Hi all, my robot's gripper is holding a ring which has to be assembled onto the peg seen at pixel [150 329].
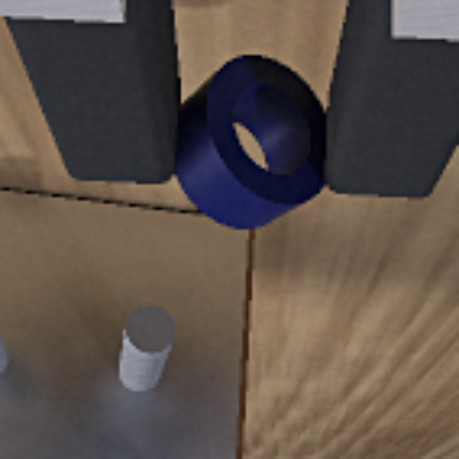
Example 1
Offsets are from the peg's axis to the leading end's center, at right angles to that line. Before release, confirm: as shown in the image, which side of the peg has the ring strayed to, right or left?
Right
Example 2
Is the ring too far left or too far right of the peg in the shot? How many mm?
Right, 3.6 mm
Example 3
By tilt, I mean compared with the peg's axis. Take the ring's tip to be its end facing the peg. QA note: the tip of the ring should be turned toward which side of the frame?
Right
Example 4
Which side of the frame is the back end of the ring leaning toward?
Right
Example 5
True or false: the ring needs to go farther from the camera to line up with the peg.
False
